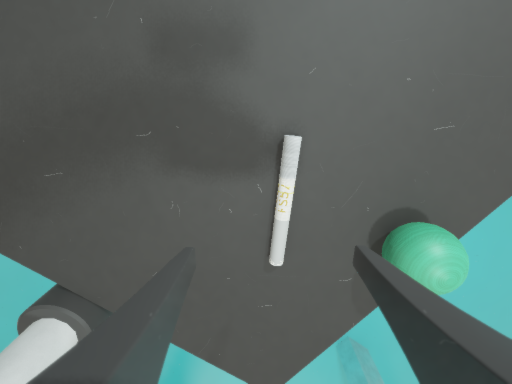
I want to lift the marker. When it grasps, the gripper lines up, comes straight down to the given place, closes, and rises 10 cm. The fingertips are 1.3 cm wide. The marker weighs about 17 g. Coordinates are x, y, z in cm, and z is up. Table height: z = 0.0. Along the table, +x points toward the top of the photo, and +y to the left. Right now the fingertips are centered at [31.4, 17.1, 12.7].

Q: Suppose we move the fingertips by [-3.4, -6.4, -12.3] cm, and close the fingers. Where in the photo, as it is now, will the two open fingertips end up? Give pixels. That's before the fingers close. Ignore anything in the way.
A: [285, 216] and [360, 215]

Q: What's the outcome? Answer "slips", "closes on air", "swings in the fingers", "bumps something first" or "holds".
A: bumps something first
